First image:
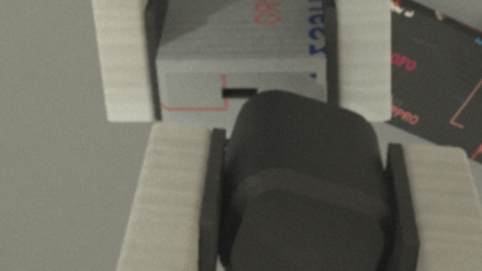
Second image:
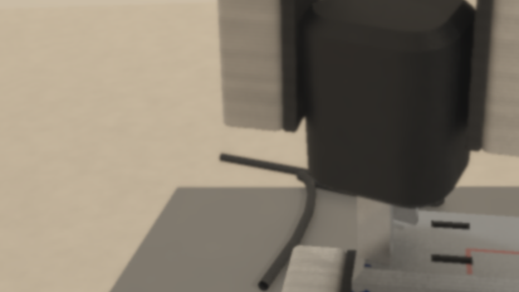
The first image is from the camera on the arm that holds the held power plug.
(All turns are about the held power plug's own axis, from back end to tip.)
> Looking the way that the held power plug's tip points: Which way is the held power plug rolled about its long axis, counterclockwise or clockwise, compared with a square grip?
clockwise

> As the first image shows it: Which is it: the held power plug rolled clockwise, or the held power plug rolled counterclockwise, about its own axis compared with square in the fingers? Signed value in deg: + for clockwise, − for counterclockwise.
14.0

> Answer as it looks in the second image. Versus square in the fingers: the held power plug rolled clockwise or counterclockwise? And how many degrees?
clockwise, 14.0°
